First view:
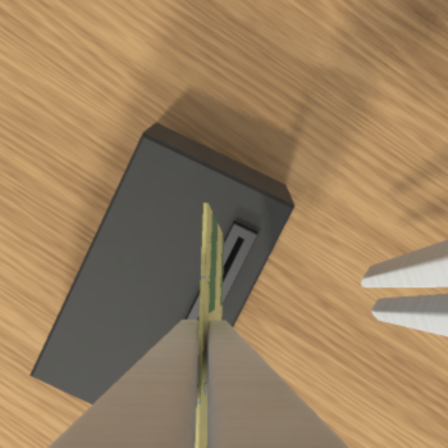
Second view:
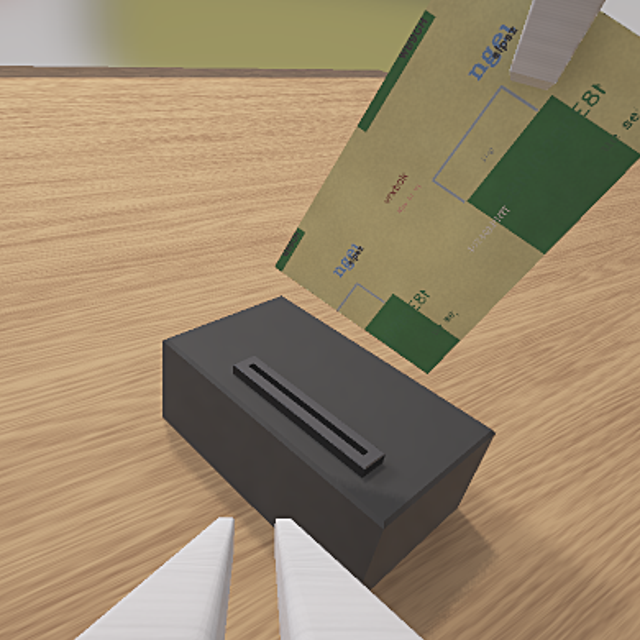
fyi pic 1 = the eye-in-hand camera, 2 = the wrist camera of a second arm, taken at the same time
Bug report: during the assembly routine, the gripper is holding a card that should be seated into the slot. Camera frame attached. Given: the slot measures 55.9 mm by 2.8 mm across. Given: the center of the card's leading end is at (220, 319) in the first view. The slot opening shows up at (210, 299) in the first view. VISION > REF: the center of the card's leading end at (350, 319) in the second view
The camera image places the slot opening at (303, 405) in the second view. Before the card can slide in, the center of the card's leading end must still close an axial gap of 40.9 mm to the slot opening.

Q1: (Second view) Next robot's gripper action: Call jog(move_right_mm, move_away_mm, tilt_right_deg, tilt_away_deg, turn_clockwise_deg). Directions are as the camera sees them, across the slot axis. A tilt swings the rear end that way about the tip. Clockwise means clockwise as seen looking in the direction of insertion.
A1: jog(-8.5, 6.0, -20, 2, 25)
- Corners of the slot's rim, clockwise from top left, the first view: (238, 236), (244, 239), (183, 360), (177, 357)
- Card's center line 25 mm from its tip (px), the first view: (216, 324)
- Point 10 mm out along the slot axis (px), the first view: (209, 309)
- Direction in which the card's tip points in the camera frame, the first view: [0.06, 0.23, 0.97]
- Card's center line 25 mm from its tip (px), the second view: (401, 253)
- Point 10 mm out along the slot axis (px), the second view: (308, 383)
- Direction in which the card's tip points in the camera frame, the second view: [-0.43, 0.65, 0.62]
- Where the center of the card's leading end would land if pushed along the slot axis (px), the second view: (325, 422)
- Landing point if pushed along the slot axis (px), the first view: (222, 276)
